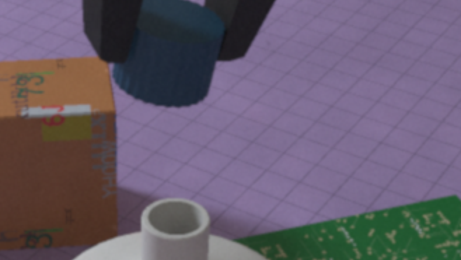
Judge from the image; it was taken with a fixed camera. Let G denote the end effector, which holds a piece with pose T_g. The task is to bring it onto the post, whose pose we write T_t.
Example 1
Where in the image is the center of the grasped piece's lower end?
(160, 81)
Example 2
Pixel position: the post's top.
(175, 217)
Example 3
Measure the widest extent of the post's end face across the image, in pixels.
68
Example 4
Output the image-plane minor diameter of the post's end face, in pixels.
41
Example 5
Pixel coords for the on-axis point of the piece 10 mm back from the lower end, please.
(171, 34)
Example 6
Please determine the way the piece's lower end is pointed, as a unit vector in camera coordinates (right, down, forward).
[-0.15, 0.82, 0.55]
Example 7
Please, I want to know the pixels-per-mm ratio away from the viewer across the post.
3.0
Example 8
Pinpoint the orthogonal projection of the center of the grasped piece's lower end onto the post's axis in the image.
(179, 83)
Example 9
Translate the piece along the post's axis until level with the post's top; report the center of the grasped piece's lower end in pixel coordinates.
(158, 214)
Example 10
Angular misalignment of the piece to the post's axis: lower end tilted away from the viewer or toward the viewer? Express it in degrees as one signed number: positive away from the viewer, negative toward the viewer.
-1
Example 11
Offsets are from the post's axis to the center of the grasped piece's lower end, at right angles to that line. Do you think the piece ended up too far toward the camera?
No
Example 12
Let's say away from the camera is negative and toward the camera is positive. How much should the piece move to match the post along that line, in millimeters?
+0.8 mm
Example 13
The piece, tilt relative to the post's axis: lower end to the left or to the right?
left
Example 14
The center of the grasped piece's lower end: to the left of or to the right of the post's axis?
left
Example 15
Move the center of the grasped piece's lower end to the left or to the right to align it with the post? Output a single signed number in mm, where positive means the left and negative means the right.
-3.6
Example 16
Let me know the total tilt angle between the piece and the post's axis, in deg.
10
